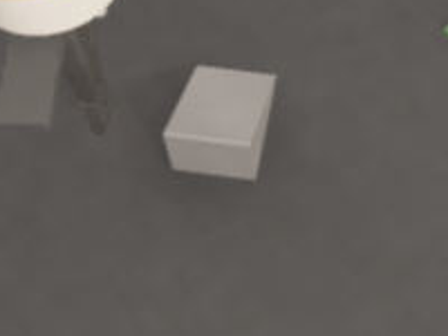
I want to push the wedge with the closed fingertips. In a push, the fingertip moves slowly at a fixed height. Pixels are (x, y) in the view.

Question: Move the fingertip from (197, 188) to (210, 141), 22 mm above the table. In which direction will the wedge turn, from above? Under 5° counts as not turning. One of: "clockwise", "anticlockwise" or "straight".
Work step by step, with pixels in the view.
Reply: In the view, it goes mostly up.
The center of mass is at (220, 125). Projected to the push's height, it's at (218, 115).
The push's line passes through the center of mass.
Pushing up, through the center of mass, slides it with almost no turn.
Answer: straight
